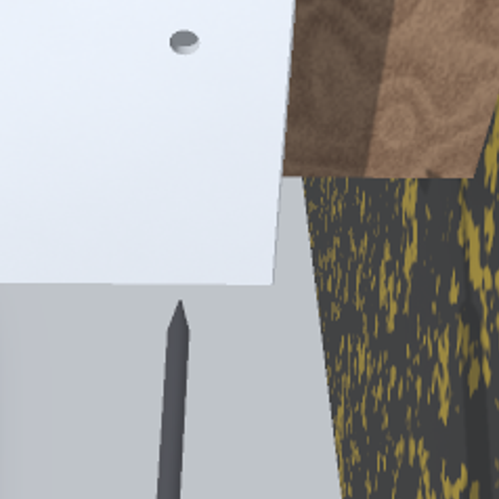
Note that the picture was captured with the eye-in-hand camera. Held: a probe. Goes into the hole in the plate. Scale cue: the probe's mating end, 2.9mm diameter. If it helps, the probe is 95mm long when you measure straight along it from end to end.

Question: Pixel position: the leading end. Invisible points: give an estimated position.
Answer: [180, 300]
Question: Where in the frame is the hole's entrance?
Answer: [184, 42]
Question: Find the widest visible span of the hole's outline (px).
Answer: 30
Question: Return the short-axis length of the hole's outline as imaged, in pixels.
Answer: 25
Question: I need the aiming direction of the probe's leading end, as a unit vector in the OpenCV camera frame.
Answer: [0.04, -0.95, 0.32]
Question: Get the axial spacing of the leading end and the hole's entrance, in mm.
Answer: 36.7
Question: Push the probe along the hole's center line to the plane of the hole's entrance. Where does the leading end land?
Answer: [187, 95]
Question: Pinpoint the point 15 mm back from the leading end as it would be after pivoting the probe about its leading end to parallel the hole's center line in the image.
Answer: [177, 399]
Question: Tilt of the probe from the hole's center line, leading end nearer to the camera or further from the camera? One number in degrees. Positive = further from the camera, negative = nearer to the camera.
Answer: -9
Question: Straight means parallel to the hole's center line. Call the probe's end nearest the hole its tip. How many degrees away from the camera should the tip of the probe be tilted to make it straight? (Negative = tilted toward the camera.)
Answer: 9°
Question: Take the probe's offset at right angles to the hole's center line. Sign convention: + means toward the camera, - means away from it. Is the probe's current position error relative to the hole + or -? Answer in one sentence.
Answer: The error is -.
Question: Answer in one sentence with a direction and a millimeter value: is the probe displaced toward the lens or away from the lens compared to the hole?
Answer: It is displaced 9.5 mm away from the lens.
